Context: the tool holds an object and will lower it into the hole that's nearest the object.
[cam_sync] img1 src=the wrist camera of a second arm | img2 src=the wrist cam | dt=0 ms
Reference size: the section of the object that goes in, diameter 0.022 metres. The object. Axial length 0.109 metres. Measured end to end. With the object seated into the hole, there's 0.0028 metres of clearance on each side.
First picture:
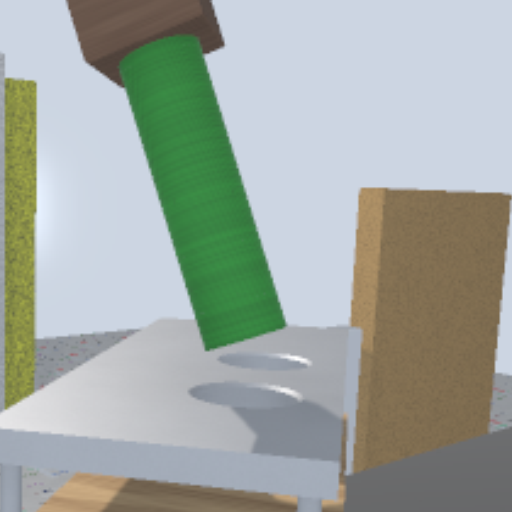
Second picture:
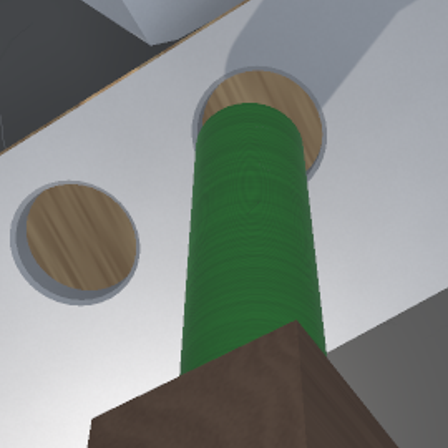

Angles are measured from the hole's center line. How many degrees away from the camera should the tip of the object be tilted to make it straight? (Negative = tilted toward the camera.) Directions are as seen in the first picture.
8°
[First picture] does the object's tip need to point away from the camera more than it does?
yes
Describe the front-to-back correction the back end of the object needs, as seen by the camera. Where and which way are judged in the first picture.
Leaning toward the camera
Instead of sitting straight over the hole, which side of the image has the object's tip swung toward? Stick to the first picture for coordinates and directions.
Right
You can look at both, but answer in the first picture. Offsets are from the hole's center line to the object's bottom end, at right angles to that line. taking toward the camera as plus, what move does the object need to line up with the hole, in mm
+1.0 mm
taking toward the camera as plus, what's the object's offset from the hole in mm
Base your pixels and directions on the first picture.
-1.0 mm
